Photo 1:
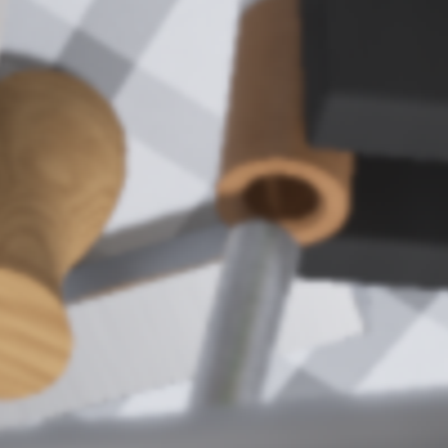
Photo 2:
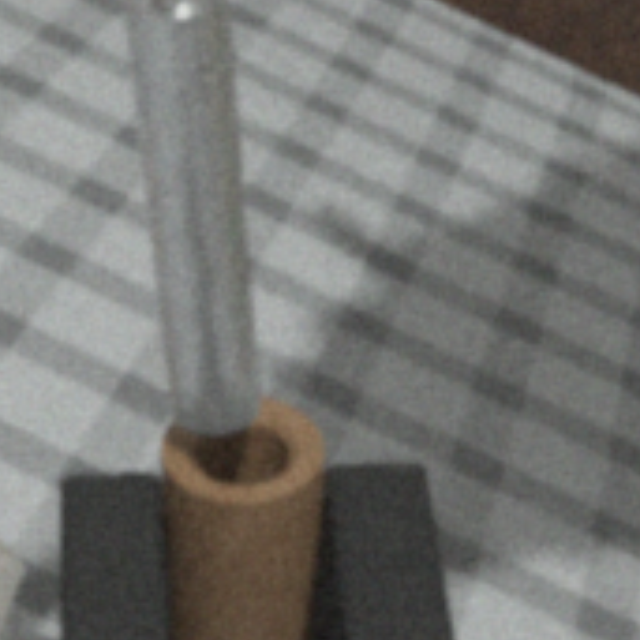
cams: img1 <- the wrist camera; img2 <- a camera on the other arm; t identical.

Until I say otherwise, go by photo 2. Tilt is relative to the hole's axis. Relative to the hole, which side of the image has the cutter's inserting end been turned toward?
Right
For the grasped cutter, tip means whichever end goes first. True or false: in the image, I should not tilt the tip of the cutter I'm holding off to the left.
False
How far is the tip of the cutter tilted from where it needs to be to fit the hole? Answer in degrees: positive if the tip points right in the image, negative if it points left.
+5°
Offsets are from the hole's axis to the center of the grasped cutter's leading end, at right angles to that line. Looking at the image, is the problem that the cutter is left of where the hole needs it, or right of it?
It's left of it.
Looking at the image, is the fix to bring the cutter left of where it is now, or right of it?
The fix is to bring it right.
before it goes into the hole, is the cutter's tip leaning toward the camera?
yes
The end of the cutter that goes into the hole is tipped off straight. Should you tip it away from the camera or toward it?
away
